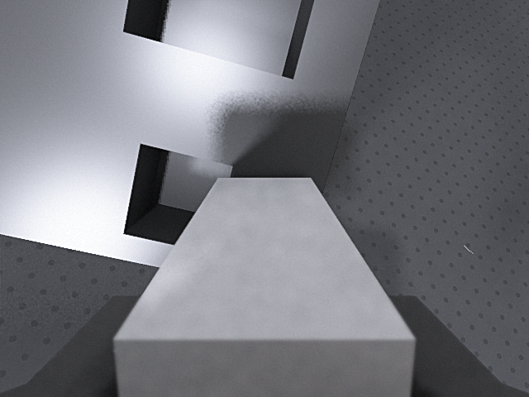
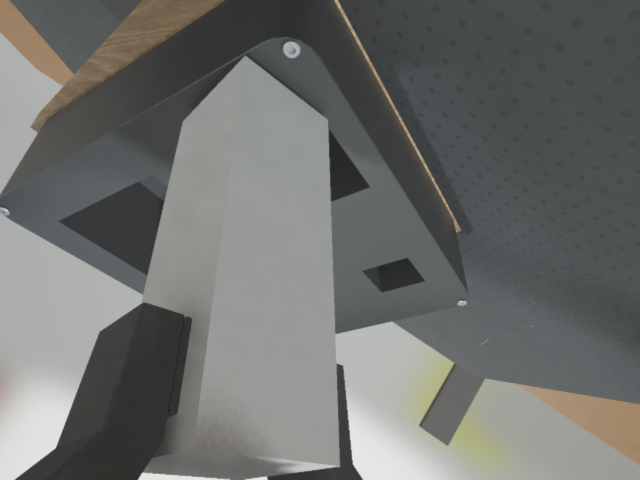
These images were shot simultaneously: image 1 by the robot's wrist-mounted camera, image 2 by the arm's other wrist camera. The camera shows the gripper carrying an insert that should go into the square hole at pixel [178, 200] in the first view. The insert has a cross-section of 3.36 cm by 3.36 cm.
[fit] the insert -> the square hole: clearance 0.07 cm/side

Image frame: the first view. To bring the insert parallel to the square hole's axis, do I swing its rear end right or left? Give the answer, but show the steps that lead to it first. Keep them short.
Leading end at (264, 222)
50 mm back along its center line: (264, 279)
If it were straight, that would be at (277, 281)
The difference has a component of 12.9 px left
At about 3.96 px/mm, that's 12.9 / 3.96 = 3.3 mm
Its rear end leans asin(3.3 / 50) = 4° that way, so its leading end points right
So: right

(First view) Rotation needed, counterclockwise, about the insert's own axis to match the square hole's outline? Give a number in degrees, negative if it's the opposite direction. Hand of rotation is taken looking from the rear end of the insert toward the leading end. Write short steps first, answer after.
Across its leading end, its midline runs from (219, 222) to (309, 222)
Matched to the square hole, that would run from (220, 211) to (307, 233)
So it's rolled about 15° counterclockwise
So: -15

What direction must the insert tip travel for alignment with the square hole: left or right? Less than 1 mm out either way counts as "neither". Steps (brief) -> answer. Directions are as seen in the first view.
Leading end at (264, 222), square hole at (178, 200)
Gap along the axis ≈ 3.5 mm
Pushed straight in, it lands at (263, 219)
Its miss has a component of 86.8 px right
Scale that way ≈ 2.67 px/mm
Offset = 86.8 / 2.67 = 32.5 mm
So: left

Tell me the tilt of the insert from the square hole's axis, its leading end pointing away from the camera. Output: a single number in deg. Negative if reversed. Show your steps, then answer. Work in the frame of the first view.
Leading end at (264, 222)
50 mm back along its center line: (264, 279)
If it were straight, that would be at (277, 281)
The difference has a component of 0.3 px towards the camera
At about 3.72 px/mm, that's 0.3 / 3.72 = 0.1 mm
Its rear end leans asin(0.1 / 50) = 0° that way
So: 0

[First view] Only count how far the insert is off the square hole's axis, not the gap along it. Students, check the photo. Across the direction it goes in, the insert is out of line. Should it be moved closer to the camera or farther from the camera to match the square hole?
Closer
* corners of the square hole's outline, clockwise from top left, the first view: (140, 143), (235, 167), (214, 254), (123, 234)
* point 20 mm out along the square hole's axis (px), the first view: (169, 216)
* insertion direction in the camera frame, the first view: [-0.06, -0.24, 0.97]
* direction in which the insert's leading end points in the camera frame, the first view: [0.00, -0.23, 0.97]
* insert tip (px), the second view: (255, 120)
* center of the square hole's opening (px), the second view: (309, 174)
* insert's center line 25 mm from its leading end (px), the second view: (249, 178)
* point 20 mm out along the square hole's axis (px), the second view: (307, 215)
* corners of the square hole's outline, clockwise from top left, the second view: (244, 161), (326, 124), (370, 187), (295, 214)
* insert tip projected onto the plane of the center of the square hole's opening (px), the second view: (256, 114)

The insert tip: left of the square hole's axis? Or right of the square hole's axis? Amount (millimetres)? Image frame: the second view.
20.7 mm left
